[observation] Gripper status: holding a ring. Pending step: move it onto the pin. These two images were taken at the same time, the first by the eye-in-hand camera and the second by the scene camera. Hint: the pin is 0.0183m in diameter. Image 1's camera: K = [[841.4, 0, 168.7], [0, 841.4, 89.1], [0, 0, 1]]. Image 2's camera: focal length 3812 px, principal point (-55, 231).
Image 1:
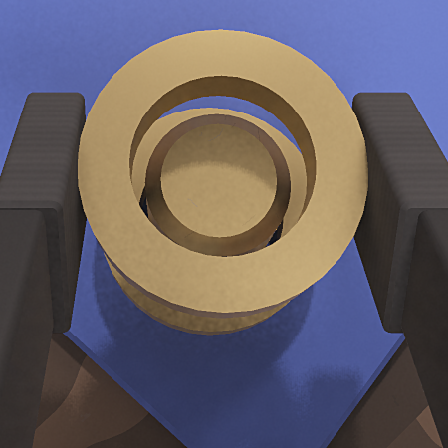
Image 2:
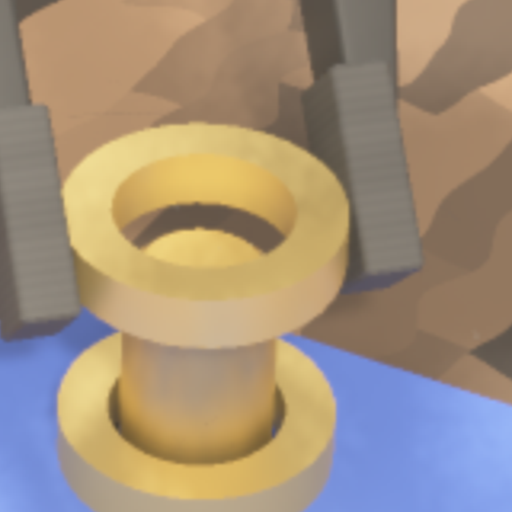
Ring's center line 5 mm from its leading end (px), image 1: (221, 167)
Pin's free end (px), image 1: (218, 179)
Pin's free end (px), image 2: (201, 267)
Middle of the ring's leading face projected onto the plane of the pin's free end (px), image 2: (201, 266)
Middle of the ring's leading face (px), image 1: (219, 177)
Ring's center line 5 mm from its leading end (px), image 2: (203, 224)
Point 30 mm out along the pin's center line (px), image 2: (210, 55)
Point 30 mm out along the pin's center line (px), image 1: (237, 98)
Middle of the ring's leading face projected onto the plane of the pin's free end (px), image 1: (218, 180)
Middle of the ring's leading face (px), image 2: (202, 258)
